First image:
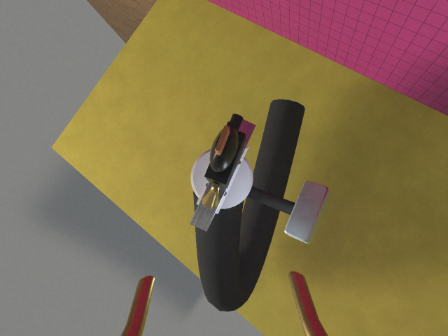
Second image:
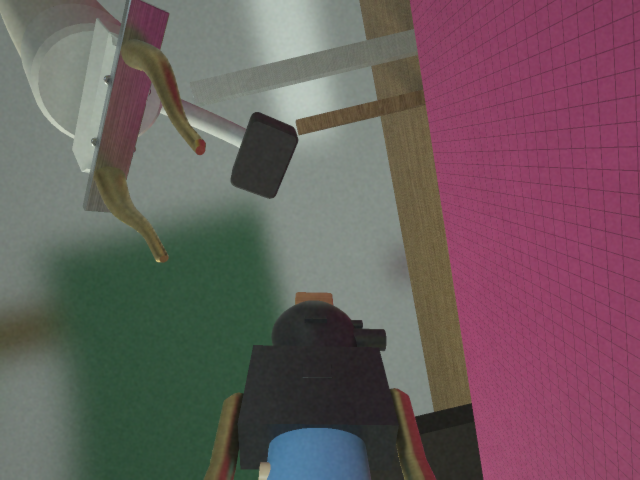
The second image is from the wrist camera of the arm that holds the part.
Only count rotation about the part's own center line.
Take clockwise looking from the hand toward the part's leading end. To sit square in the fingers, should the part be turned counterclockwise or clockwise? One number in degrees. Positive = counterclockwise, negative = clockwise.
+3

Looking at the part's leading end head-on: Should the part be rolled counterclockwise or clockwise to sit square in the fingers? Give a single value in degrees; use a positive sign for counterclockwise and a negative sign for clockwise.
-3

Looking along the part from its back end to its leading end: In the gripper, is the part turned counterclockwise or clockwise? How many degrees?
Clockwise, 3°
